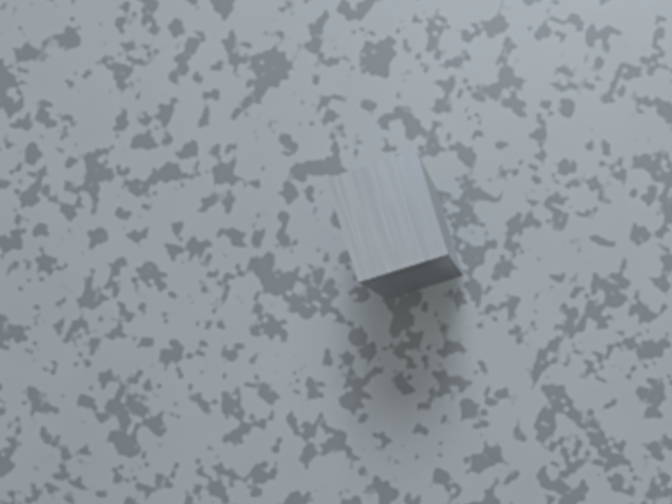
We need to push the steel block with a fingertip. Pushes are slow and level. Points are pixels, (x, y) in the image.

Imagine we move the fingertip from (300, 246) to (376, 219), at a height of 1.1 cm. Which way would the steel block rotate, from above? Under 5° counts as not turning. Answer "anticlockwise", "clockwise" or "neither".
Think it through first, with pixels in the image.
In the image, it goes mostly right.
The center of mass is at (400, 231). Projected to the push's height, it's at (405, 236).
The push's line passes above the center of mass.
Pushing right, above the center of mass, turns it clockwise.
Answer: clockwise
